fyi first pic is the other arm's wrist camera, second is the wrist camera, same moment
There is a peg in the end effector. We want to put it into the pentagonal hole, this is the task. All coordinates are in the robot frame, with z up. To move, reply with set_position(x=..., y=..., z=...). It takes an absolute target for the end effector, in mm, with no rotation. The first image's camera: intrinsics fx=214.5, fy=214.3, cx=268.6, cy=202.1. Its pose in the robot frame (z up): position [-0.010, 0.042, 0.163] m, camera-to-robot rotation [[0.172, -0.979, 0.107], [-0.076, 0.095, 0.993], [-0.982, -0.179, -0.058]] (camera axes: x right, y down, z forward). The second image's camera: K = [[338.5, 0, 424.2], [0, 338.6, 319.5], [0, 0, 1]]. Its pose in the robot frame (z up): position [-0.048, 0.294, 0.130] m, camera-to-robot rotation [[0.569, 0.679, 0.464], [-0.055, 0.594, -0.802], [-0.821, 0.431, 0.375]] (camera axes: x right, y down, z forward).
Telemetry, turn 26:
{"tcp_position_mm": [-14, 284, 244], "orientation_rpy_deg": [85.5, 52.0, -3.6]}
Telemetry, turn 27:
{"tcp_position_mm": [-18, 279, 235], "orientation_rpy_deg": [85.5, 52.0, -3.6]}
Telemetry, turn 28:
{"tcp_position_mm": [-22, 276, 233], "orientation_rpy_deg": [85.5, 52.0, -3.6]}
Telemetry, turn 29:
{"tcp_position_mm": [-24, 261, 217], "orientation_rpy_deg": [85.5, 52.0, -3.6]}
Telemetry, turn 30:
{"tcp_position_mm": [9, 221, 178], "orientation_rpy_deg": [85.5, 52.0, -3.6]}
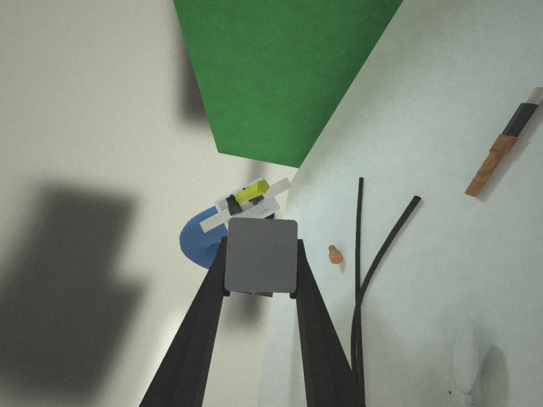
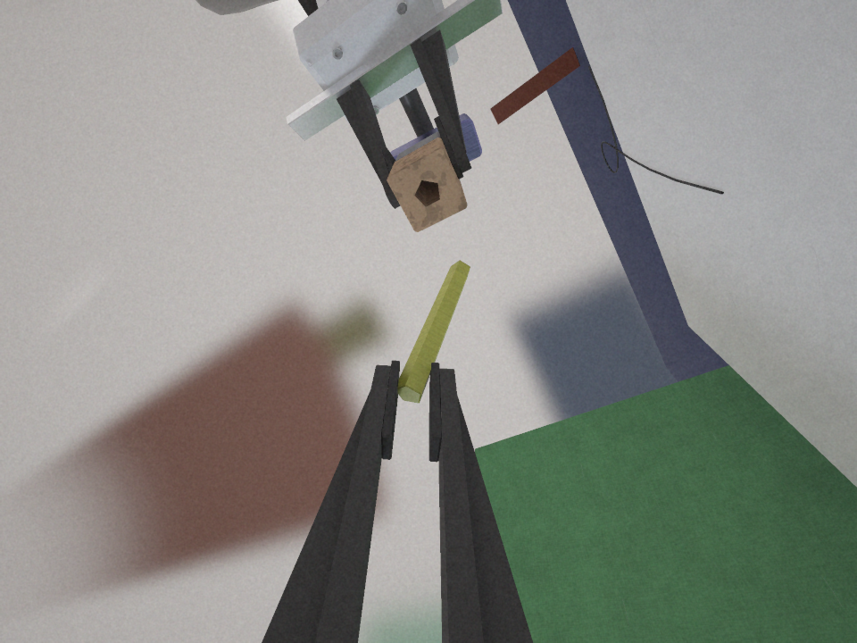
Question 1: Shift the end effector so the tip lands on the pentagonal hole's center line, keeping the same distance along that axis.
set_position(x=-23, y=221, z=173)

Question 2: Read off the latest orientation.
[85.5, 52.0, -3.6]
